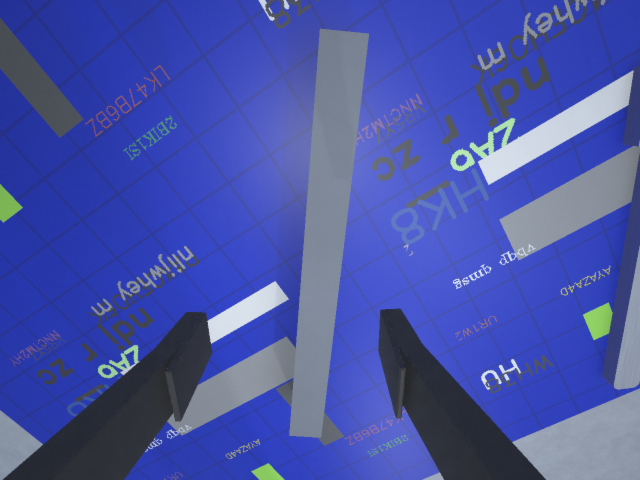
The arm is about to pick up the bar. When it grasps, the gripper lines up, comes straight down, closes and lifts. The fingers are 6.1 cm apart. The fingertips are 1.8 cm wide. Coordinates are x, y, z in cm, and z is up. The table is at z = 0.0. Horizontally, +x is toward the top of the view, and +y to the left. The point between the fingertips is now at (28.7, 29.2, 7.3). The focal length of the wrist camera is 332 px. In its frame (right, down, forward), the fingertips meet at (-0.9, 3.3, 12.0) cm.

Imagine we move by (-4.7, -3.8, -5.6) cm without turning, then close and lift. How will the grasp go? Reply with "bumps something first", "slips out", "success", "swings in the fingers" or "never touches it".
bumps something first

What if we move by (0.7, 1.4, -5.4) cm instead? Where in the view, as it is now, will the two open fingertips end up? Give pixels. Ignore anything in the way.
(213, 257) and (334, 255)

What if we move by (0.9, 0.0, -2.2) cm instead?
(223, 282) and (371, 279)

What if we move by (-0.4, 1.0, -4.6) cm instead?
(219, 283) and (342, 281)
